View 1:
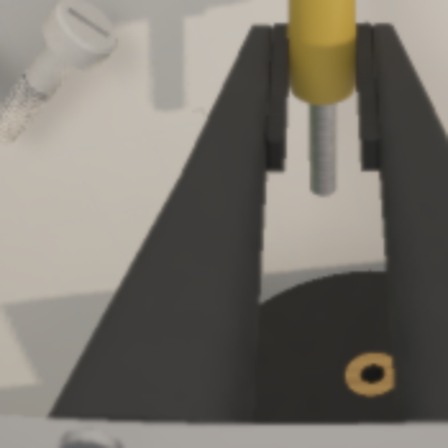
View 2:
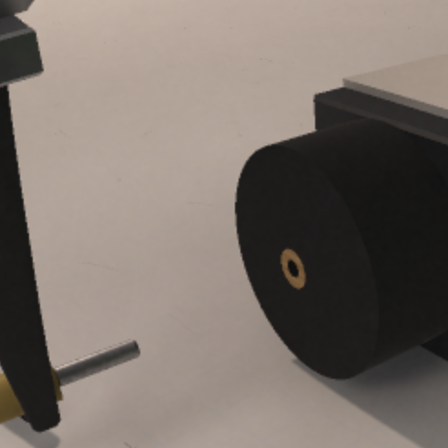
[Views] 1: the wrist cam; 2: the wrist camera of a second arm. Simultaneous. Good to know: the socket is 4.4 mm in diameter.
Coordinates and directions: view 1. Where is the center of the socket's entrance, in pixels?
(372, 373)
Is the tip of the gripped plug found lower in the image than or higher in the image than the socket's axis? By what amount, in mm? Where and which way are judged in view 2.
Lower, 3.2 mm
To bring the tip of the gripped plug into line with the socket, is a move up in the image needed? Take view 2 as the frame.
Yes
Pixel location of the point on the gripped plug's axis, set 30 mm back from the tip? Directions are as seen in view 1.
(322, 10)
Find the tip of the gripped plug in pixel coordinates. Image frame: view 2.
(137, 347)
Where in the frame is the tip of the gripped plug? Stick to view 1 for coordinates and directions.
(323, 190)
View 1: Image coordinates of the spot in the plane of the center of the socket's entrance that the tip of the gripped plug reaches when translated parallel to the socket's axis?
(356, 366)
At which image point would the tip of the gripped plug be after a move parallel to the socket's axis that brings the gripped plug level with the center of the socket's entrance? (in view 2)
(301, 281)
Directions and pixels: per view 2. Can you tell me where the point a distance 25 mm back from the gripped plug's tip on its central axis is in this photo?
(22, 390)
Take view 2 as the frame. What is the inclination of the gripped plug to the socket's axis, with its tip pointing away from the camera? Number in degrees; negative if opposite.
-8
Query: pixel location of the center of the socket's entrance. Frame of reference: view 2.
(293, 268)
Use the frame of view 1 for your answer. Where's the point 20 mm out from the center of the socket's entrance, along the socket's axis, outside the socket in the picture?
(358, 295)
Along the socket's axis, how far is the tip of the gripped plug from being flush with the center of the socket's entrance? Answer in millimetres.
40.8 mm
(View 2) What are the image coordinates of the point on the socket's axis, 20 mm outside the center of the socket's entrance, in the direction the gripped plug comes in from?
(216, 298)
